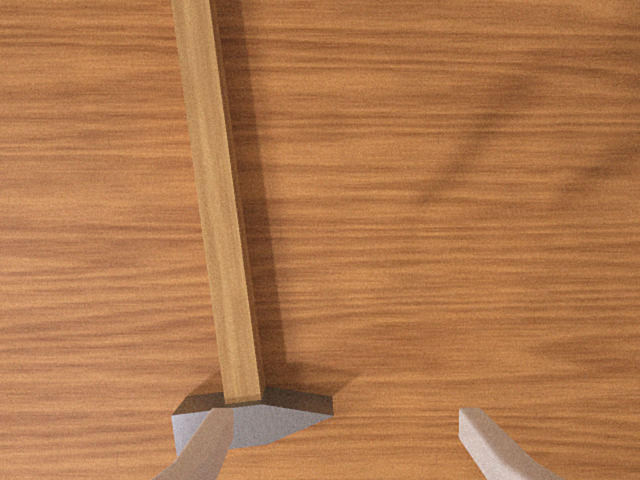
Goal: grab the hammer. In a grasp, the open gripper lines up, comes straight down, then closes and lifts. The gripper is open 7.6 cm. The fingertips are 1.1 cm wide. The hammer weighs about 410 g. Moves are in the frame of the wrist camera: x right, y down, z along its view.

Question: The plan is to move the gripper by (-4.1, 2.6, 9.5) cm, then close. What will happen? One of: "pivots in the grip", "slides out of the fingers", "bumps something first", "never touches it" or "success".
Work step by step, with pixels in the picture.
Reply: Open fingertips: (202, 387) and (329, 387)
Their height above the table: 2.1 cm
Way in: clear.
Between the pads: nothing. They close 0.3 cm short of it.
Answer: never touches it
